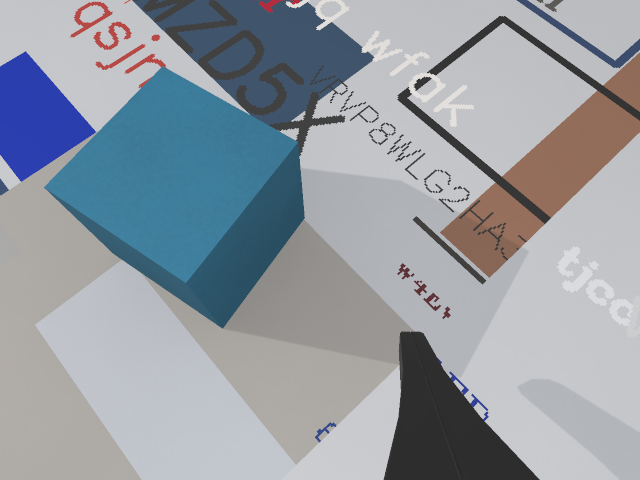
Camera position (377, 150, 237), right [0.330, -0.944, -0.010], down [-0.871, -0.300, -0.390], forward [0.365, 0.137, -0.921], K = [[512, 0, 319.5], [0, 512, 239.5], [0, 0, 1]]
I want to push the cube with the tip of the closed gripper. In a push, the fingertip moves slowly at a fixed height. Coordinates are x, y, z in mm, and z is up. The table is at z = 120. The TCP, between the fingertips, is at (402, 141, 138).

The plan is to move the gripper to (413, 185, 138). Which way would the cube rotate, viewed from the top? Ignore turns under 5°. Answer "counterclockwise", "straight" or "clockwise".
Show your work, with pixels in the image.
The push goes from (410, 338) to (223, 223).
In the image, it goes mostly left.
The center of mass is at (194, 205).
The push's line passes through the center of mass.
Pushing left, through the center of mass, slides it with almost no turn.
Answer: straight
